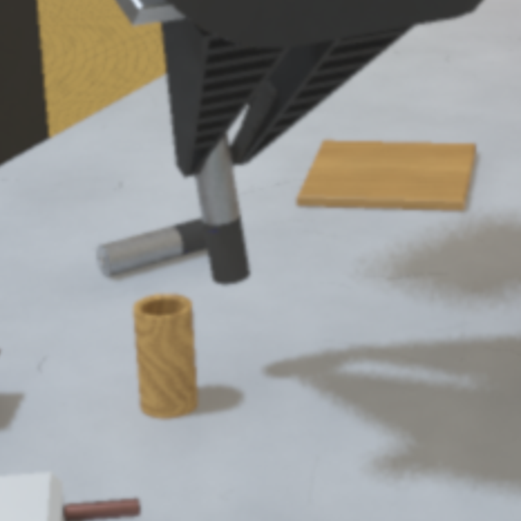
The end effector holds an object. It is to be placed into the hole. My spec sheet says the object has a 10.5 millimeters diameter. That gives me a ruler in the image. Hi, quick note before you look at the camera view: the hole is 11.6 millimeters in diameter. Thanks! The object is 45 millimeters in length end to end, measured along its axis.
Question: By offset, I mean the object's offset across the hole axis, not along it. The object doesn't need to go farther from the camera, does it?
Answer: No, it doesn't.
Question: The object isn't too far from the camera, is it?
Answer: Yes, it is.
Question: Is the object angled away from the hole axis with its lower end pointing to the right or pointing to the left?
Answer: Right
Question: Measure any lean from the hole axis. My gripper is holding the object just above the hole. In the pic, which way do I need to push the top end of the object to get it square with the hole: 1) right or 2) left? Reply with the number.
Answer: 1
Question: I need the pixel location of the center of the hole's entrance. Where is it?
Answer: (162, 305)
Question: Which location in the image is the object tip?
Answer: (231, 277)
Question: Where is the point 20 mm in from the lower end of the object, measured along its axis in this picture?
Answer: (220, 209)
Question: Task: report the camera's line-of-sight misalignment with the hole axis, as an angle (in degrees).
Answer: 65.8
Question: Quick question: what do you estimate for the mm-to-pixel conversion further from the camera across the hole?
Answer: 1.6
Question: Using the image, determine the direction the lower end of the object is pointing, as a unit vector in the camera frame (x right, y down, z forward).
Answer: [0.13, 0.93, 0.35]
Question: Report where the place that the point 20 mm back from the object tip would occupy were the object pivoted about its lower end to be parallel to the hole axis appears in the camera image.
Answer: (228, 209)
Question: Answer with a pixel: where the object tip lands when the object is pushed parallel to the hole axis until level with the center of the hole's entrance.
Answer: (231, 279)
